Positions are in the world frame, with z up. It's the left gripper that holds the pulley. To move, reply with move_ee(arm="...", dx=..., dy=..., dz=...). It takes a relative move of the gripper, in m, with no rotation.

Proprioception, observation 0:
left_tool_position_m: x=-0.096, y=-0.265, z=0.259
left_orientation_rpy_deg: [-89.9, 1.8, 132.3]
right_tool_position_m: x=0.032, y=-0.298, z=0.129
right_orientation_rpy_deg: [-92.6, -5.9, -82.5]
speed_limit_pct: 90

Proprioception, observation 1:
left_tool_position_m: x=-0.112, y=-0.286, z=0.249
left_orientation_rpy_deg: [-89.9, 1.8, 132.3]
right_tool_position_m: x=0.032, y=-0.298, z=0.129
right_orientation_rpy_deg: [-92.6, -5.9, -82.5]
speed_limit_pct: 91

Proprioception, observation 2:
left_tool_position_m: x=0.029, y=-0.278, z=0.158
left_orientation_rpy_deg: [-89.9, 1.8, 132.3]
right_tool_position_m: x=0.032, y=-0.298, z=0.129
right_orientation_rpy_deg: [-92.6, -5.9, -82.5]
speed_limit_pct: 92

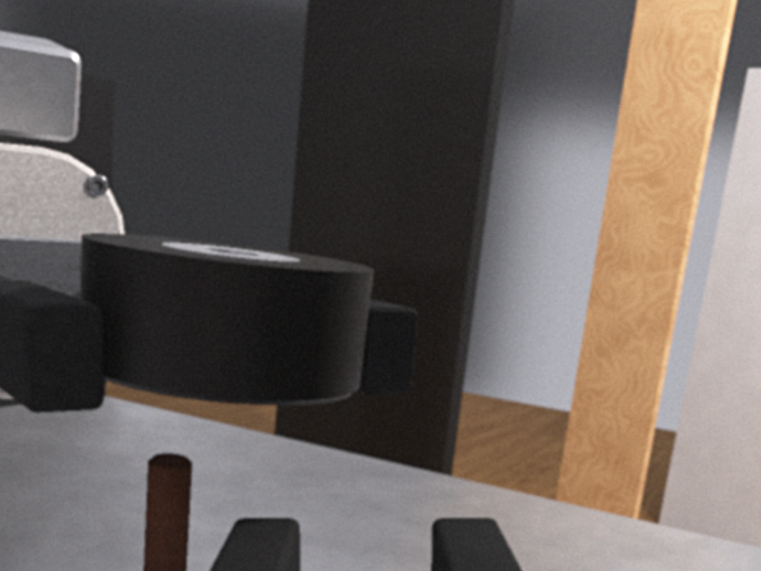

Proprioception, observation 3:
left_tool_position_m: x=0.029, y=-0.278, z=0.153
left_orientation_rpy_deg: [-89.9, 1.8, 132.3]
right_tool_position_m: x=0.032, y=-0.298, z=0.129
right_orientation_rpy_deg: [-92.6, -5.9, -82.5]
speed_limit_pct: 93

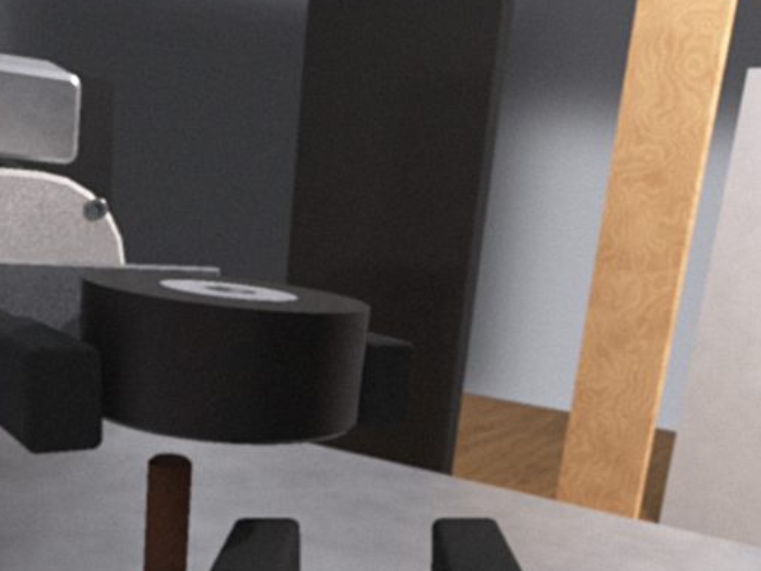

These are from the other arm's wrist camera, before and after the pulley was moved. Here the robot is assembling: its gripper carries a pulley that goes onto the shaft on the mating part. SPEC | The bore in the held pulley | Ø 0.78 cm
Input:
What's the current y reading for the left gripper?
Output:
-0.278 m
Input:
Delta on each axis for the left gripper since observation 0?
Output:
x=0.125, y=-0.013, z=-0.106
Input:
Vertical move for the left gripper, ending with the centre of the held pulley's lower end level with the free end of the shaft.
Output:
move_ee(arm="left", dx=0.000, dy=0.000, dz=-0.007)
